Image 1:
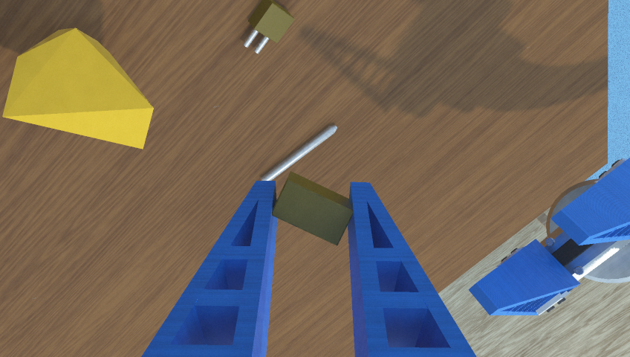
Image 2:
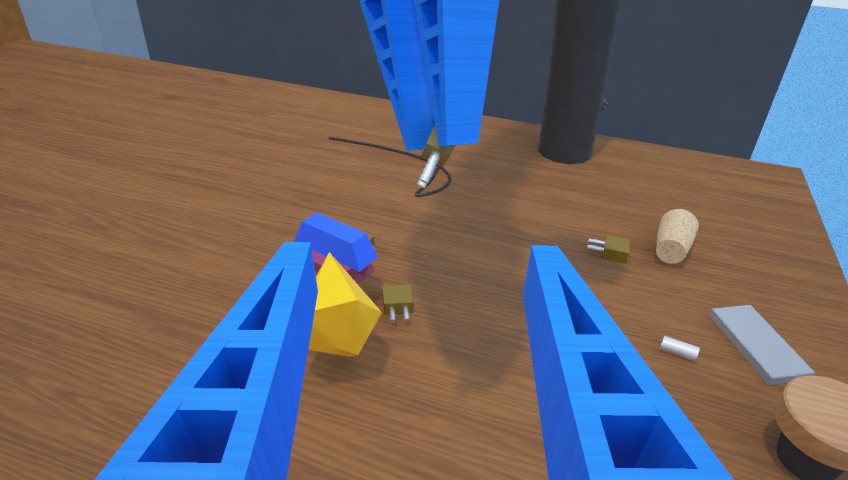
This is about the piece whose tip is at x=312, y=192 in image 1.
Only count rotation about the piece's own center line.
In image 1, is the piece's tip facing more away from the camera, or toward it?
away
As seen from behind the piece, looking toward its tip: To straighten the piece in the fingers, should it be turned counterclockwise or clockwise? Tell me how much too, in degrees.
24.8° counterclockwise
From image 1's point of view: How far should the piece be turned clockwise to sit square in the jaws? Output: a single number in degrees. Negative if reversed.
-24.8
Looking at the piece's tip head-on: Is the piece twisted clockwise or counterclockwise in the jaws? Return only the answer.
counterclockwise
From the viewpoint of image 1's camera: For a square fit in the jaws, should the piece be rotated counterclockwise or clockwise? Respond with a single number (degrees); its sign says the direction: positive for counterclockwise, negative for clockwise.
24.8
